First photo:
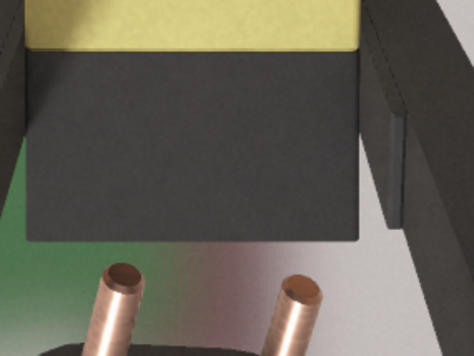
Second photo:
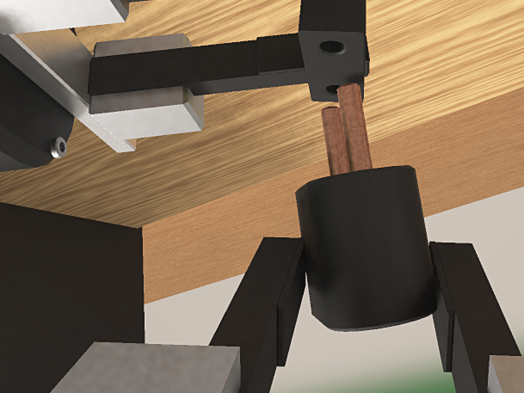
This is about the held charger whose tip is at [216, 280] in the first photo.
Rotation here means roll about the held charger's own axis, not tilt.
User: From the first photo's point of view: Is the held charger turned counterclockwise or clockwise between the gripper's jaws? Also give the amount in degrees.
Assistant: Counterclockwise, 14.2°
